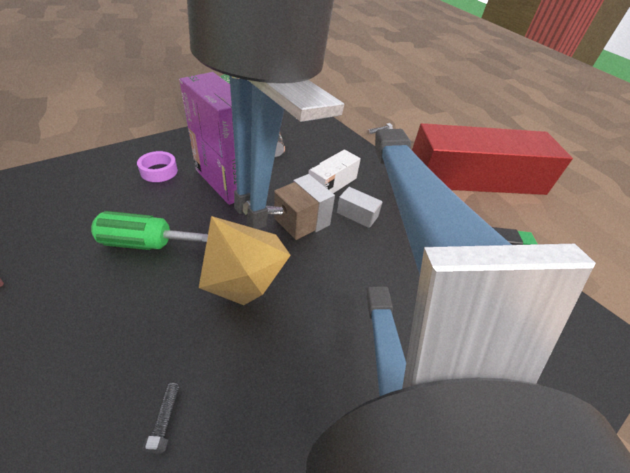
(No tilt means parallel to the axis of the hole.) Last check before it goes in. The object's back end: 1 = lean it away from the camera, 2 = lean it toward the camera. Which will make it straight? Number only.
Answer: 1

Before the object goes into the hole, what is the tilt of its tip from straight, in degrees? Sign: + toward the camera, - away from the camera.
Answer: -16°

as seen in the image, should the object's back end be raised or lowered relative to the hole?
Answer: it should be lowered.

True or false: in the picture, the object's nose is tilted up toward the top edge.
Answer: False

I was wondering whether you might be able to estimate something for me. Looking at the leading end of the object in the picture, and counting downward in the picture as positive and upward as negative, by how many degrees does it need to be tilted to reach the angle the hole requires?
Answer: -22°
